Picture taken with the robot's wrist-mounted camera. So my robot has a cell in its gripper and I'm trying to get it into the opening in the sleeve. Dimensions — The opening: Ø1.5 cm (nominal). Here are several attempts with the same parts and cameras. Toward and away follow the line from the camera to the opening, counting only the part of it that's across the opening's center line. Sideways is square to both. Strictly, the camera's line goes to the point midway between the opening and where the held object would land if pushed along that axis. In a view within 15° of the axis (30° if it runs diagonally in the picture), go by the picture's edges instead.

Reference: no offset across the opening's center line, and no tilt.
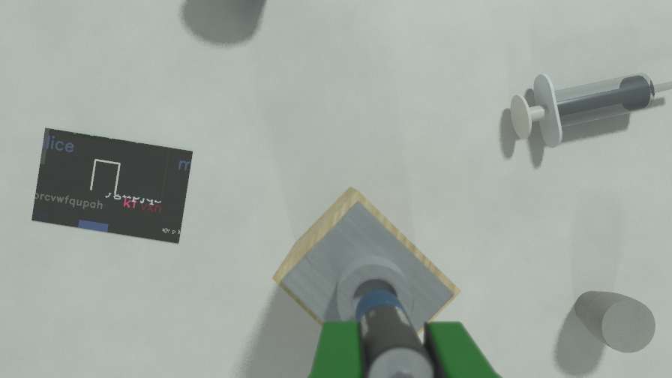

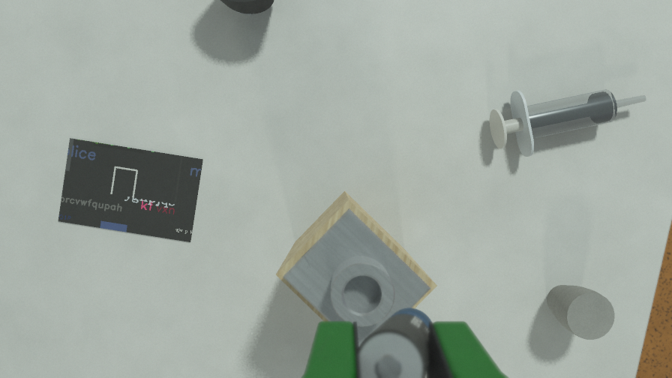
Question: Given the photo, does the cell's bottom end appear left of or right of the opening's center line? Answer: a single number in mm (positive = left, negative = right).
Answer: -12
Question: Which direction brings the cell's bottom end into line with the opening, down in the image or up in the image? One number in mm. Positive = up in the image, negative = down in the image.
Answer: 0

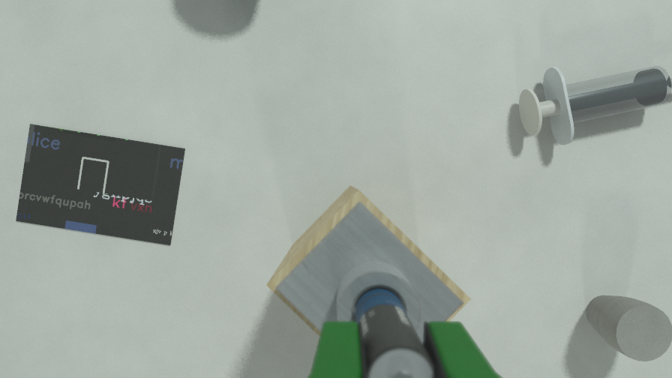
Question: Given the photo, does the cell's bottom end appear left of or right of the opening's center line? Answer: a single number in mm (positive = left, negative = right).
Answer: 0

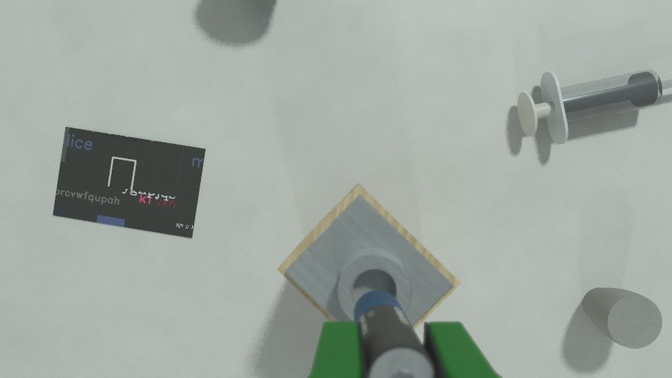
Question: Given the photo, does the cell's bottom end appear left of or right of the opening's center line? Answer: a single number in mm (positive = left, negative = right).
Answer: 0
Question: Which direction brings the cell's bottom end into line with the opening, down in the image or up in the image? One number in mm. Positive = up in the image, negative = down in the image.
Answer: 2

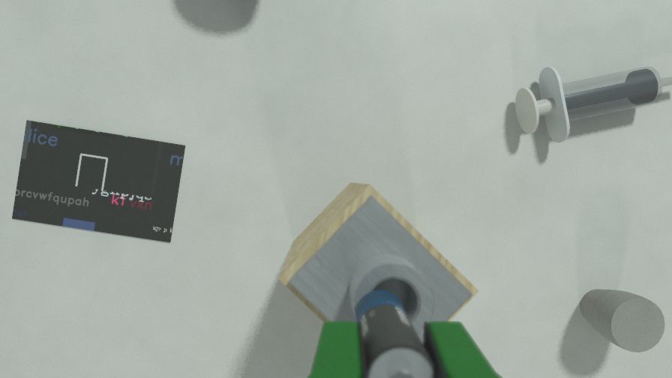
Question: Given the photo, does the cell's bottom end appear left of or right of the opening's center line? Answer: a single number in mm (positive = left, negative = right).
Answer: 5

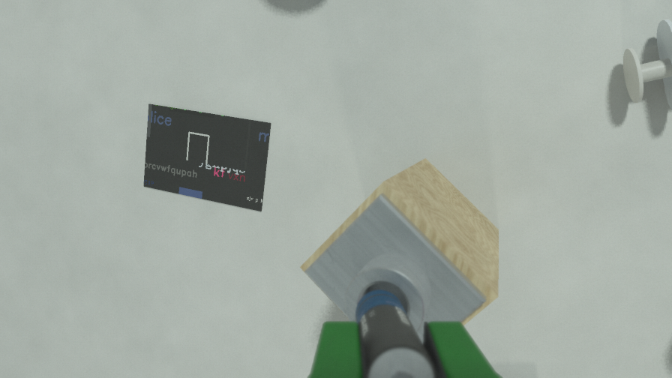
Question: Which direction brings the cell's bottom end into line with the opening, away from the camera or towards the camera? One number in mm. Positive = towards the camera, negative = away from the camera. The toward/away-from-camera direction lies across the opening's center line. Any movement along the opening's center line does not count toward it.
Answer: 0

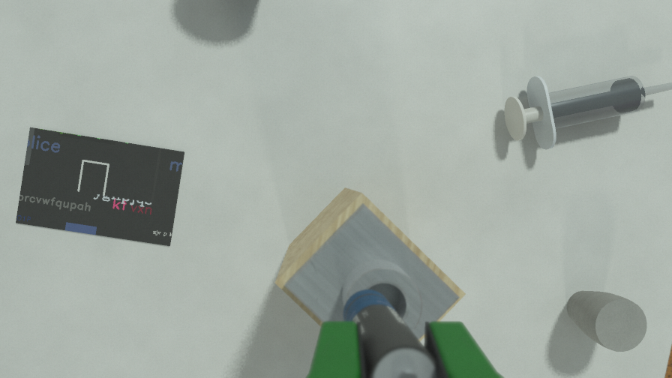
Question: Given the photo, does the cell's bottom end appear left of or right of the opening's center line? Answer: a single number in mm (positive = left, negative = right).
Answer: 6
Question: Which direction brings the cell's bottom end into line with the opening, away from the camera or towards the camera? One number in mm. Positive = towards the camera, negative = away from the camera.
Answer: -4

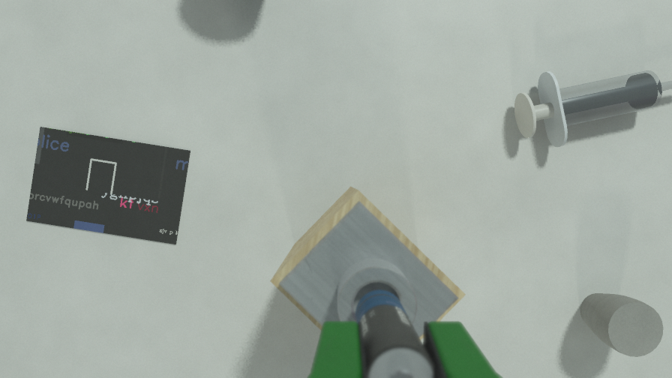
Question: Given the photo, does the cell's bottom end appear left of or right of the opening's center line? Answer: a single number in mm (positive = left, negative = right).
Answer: 0
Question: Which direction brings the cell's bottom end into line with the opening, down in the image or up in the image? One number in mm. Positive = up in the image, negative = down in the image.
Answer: 0
